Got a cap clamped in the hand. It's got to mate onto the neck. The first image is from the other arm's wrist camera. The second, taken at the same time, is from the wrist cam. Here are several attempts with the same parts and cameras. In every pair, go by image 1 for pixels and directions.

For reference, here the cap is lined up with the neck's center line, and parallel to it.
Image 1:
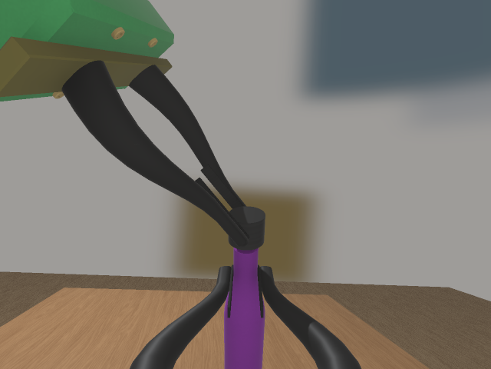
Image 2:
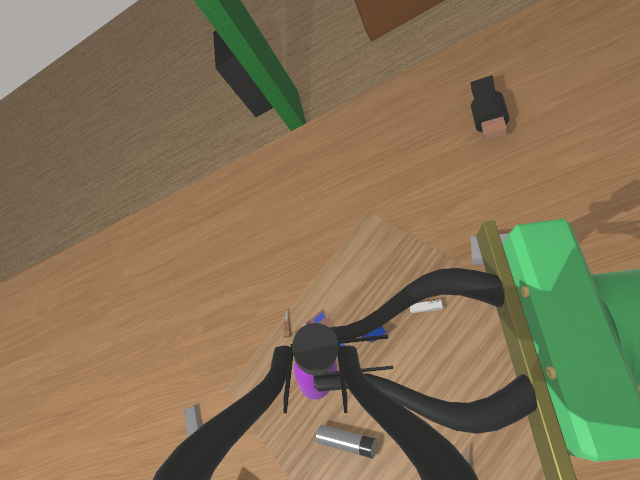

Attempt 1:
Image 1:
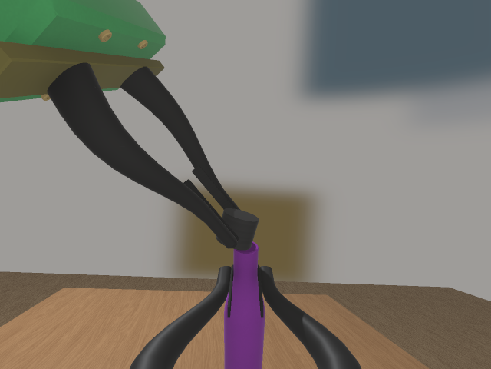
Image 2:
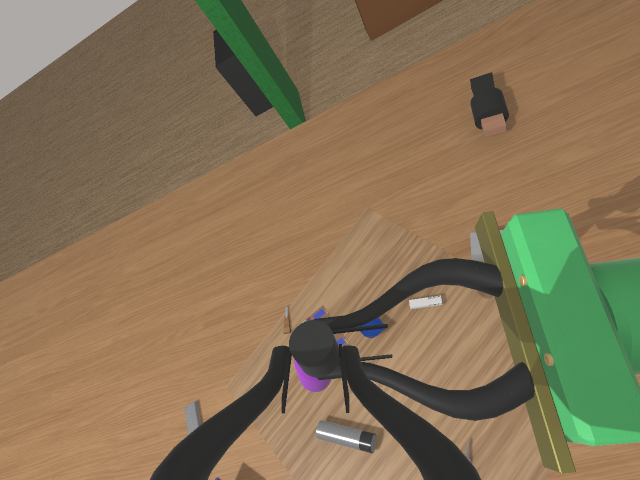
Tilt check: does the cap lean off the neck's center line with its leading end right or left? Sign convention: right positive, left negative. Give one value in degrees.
-15
